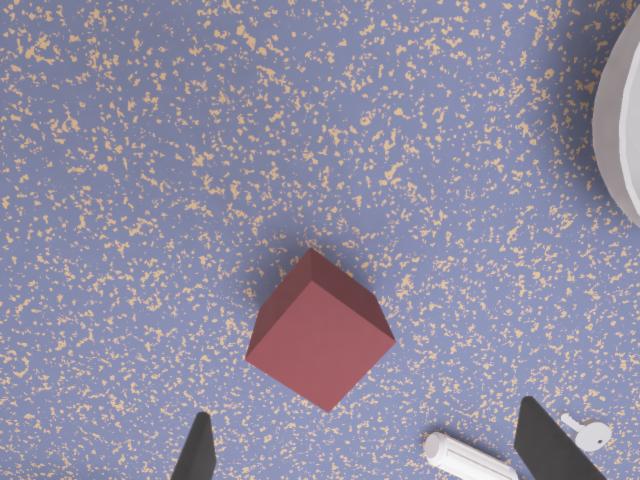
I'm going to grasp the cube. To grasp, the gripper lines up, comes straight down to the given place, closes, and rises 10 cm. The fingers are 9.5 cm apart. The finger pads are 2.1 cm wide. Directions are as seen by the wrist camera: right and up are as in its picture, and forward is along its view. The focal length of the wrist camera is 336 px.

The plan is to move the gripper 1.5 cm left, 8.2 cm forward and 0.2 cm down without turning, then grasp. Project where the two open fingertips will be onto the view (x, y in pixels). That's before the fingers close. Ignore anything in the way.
[234, 353] and [404, 345]

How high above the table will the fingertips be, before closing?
5.2 cm

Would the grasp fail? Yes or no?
No

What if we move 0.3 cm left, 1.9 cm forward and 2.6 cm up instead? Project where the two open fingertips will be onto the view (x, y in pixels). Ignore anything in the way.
[223, 334] and [479, 323]

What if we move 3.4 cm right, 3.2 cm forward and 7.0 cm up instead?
[322, 218] and [552, 211]

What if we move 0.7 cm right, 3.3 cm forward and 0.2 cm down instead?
[257, 394] and [486, 383]
